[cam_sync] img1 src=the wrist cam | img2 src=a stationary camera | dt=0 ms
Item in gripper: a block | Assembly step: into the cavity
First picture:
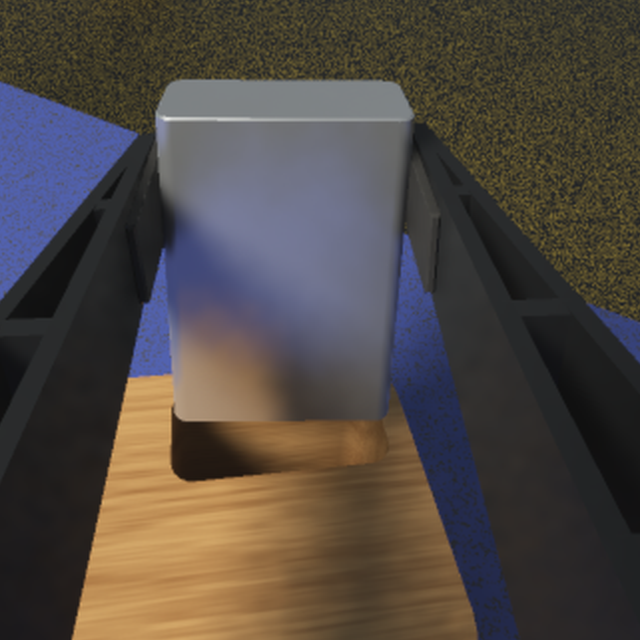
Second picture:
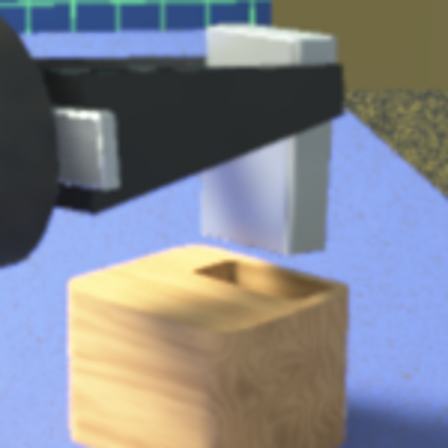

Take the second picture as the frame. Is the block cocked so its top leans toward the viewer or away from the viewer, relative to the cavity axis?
Away
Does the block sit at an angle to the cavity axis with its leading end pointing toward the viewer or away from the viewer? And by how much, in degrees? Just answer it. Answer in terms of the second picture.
Toward, 5 degrees
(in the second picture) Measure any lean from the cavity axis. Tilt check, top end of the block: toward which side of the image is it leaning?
Right
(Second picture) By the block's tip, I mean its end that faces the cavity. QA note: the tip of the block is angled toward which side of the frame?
Left
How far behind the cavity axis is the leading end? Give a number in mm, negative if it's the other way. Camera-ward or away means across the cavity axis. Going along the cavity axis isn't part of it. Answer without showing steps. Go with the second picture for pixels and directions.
-0.2
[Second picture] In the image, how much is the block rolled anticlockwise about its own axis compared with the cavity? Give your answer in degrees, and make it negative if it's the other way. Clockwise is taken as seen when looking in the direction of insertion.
-8
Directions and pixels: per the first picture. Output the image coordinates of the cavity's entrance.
(278, 425)
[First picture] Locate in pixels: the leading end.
(281, 385)
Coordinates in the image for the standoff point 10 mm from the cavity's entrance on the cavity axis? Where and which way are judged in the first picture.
(280, 396)
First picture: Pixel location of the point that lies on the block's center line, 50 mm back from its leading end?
(283, 199)
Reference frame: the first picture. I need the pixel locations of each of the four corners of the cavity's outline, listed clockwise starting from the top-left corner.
(171, 392), (368, 375), (394, 460), (170, 484)
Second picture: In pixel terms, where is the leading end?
(262, 241)
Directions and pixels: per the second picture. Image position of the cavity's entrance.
(262, 279)
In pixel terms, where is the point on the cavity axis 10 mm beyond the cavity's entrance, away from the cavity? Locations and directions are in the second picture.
(262, 252)
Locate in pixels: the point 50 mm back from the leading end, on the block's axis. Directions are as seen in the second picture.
(268, 98)
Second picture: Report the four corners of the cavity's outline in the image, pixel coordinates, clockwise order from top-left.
(186, 271), (230, 258), (339, 287), (296, 302)
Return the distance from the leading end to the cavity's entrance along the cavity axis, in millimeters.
13.8 mm
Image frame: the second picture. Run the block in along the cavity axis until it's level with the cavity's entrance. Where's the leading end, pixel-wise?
(261, 279)
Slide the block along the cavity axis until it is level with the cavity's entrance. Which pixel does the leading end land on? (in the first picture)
(278, 426)
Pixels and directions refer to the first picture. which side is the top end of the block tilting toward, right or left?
left
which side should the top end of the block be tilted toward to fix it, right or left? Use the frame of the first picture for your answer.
right
